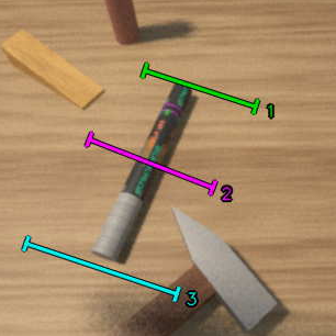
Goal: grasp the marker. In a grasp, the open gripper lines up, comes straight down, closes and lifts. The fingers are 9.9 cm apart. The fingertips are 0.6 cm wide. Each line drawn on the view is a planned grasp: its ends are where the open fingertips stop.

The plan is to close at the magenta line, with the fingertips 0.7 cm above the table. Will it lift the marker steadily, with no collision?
Yes
